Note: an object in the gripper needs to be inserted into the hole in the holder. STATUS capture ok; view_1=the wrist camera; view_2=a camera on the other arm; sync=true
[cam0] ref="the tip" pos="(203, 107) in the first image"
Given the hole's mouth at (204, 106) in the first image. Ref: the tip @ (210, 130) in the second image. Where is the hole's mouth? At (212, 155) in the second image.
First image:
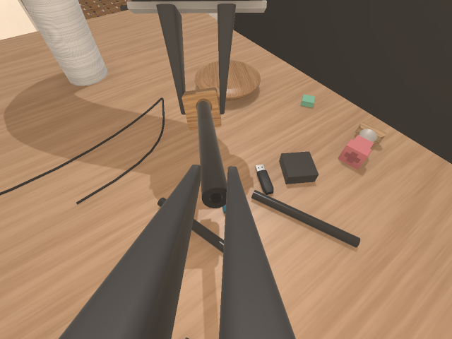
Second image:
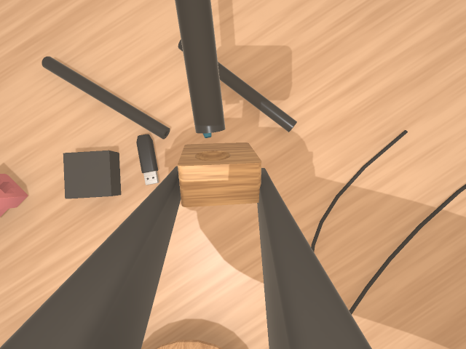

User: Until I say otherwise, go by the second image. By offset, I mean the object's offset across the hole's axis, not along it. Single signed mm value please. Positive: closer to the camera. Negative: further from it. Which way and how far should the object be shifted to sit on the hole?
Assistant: -2.7

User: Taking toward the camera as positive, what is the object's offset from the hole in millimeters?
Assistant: 2.7 mm

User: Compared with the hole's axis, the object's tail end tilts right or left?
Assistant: Left

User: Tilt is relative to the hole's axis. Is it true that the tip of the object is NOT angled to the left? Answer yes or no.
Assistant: yes
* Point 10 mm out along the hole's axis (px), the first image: (203, 109)
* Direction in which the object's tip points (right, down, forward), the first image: [-0.13, -0.53, 0.84]
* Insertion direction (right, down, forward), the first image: [-0.04, -0.52, 0.85]
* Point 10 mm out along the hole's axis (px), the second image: (211, 133)
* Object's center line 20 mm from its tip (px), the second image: (203, 79)
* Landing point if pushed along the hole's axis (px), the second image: (211, 157)
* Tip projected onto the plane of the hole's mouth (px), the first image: (204, 104)

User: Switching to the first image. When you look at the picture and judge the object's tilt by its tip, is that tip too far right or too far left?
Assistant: The tip is too far left.

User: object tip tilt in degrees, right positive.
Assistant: -5
